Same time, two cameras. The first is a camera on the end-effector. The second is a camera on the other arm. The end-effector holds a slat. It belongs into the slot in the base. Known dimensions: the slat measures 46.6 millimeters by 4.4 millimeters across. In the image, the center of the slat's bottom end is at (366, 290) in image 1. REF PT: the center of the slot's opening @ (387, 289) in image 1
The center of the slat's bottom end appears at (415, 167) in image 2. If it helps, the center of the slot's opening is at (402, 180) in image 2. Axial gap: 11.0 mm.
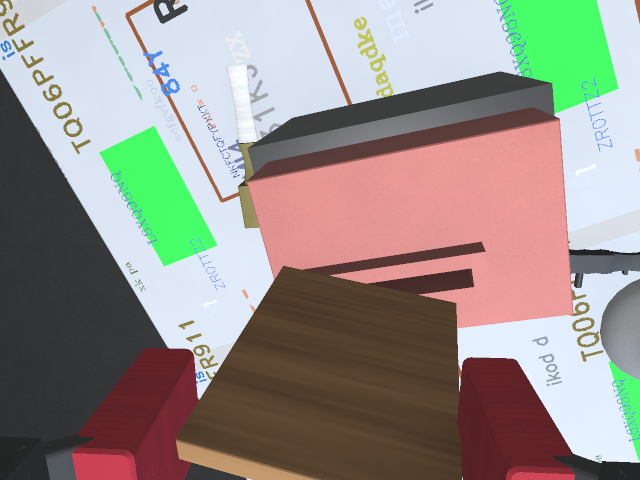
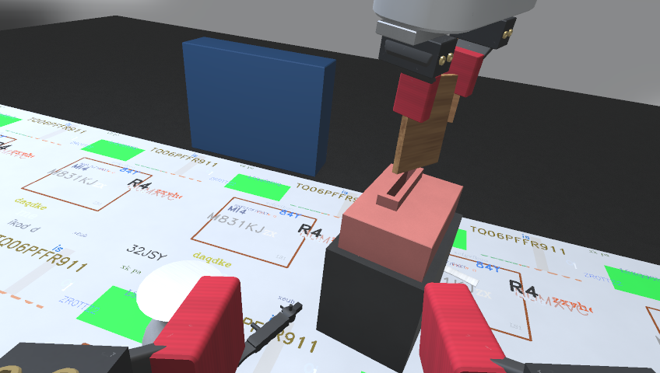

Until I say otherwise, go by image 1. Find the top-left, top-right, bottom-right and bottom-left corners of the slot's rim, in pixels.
(305, 292), (471, 268), (474, 287), (310, 309)
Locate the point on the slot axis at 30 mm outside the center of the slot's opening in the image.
(385, 347)
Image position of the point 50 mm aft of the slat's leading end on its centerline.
(326, 431)
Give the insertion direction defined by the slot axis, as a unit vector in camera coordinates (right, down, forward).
[0.14, -0.36, 0.92]
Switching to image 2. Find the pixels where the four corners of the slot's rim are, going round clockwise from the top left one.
(409, 166), (416, 169), (394, 196), (386, 193)
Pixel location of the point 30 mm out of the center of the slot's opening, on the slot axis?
(411, 141)
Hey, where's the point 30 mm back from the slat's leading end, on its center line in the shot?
(424, 124)
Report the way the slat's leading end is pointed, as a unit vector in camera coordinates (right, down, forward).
[-0.10, 0.90, 0.43]
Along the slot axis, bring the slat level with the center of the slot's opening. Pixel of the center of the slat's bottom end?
(412, 180)
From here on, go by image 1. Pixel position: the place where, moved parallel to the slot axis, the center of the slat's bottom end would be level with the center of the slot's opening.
(368, 273)
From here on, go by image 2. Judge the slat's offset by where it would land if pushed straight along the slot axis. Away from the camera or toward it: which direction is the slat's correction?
Toward the camera.
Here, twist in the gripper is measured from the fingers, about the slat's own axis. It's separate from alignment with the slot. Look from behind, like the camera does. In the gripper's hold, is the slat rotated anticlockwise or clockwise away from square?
It's rotated clockwise by 7 degrees.
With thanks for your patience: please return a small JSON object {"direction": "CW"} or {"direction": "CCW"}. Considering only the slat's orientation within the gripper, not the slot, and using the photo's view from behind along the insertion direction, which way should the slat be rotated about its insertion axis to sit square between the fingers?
{"direction": "CCW"}
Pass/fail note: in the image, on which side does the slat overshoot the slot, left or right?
Right
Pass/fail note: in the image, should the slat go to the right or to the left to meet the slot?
To the left
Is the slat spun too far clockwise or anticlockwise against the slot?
clockwise
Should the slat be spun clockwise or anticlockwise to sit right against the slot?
anticlockwise
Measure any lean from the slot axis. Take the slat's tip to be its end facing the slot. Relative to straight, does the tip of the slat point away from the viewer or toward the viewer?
toward
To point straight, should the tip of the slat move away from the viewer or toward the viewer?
away
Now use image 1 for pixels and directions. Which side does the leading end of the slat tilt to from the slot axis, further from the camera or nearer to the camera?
nearer
